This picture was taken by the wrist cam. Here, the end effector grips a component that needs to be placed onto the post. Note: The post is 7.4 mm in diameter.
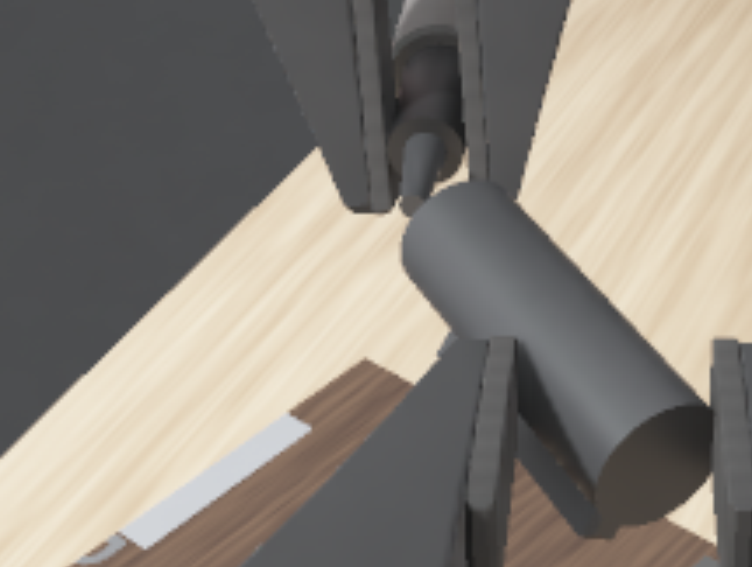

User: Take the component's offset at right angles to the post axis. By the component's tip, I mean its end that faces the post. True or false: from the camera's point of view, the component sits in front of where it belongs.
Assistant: True

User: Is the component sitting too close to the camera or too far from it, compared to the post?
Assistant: Too close

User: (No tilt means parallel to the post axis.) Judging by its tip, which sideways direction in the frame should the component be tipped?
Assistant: Right

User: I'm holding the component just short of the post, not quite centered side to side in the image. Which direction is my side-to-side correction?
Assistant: Leftward.
